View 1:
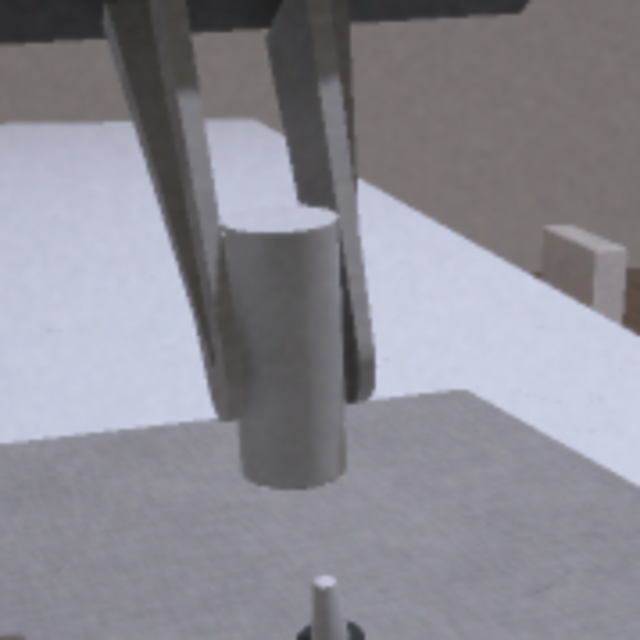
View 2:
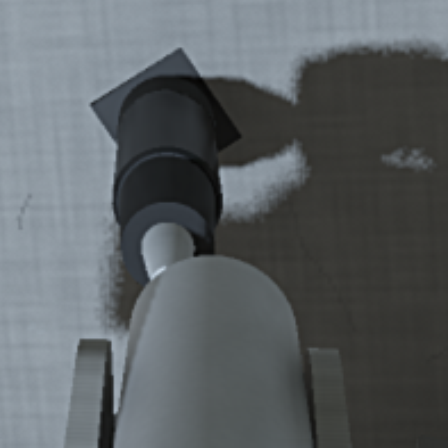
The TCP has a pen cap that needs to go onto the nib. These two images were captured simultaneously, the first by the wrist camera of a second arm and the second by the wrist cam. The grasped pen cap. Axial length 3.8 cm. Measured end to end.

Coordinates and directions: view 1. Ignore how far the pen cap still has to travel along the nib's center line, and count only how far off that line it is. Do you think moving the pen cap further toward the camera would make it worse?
Yes
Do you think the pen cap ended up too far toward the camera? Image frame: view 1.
Yes
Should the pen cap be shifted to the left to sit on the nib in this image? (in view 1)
No
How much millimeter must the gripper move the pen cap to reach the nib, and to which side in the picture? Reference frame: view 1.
3 mm to the right
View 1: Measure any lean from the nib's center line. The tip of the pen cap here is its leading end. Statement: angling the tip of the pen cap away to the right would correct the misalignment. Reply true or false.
true
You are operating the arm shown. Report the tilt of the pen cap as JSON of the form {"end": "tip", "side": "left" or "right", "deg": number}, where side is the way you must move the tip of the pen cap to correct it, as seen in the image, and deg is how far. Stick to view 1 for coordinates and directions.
{"end": "tip", "side": "right", "deg": 2}
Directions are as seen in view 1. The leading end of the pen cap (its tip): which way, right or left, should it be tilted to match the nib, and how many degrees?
Right, 2°
